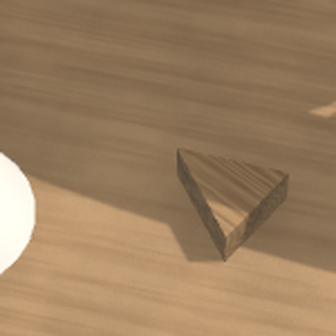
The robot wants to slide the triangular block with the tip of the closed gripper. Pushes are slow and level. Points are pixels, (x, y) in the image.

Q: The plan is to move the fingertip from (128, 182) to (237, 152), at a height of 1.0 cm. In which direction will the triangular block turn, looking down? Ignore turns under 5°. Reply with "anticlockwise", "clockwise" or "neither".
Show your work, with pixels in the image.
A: In the image, it goes mostly right.
The center of mass is at (229, 198).
The push's line passes above the center of mass.
Pushing right, above the center of mass, turns it clockwise.
Answer: clockwise
